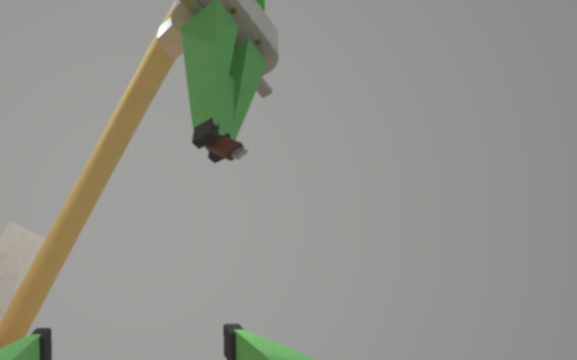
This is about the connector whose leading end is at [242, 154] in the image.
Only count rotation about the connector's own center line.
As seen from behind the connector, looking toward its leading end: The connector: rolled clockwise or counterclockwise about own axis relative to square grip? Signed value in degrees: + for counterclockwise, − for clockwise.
16
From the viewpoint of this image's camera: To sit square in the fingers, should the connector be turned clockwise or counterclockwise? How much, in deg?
16° counterclockwise
